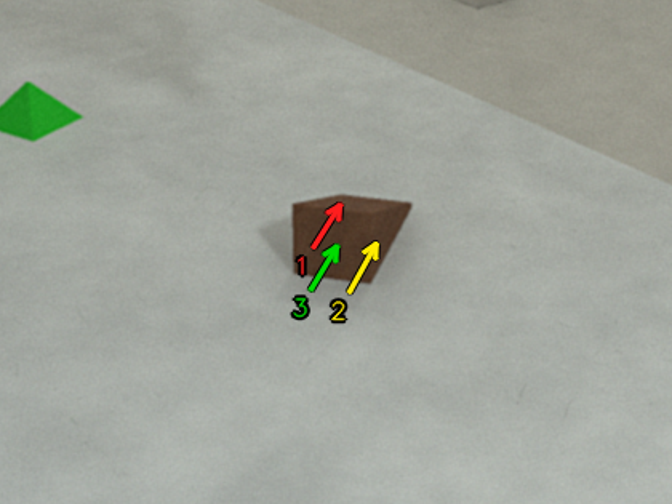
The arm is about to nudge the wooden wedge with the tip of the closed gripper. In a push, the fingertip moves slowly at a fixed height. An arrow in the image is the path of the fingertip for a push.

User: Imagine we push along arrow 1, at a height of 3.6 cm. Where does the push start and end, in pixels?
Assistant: From [313, 247] to [340, 205]

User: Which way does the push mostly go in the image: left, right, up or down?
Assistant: up

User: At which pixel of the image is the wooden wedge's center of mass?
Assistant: [348, 227]

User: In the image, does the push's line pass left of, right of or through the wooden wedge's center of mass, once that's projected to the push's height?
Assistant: Through it

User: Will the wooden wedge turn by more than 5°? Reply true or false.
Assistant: false
